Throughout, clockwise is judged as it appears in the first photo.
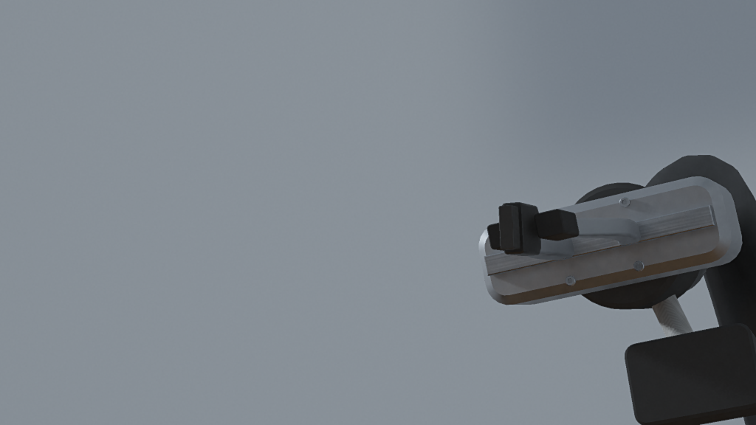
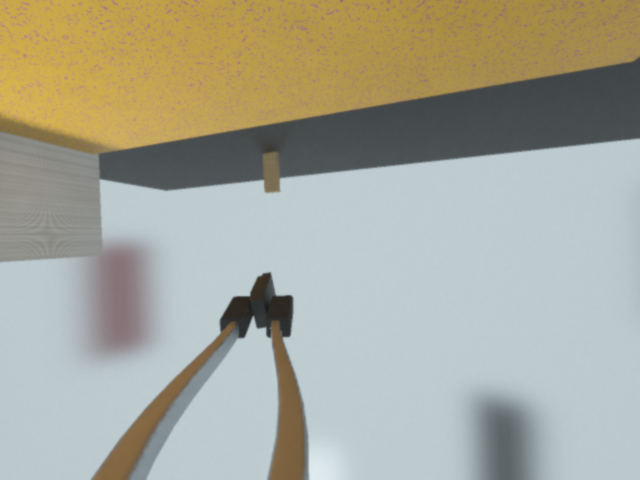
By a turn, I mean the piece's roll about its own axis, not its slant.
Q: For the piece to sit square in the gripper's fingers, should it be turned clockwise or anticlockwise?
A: Anticlockwise
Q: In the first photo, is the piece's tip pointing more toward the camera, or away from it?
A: Toward
